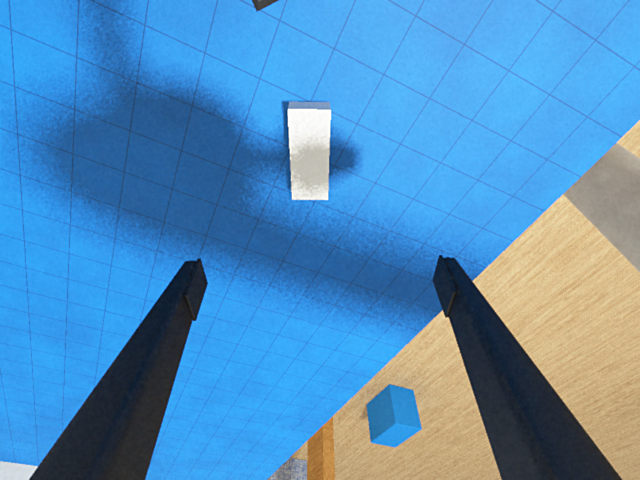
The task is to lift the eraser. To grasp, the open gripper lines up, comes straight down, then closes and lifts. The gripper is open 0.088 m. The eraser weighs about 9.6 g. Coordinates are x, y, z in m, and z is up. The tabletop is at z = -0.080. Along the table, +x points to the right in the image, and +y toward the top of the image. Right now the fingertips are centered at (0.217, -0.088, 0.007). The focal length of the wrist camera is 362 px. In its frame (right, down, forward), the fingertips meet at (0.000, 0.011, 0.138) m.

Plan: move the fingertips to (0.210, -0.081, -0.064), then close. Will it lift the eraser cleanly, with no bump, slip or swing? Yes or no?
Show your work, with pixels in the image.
Open fingertips: (221, 165) and (389, 163)
Their height above the table: 0.016 m
Way in: clear.
Between the pads: nothing. They close 0.005 m short of it.
Answer: No
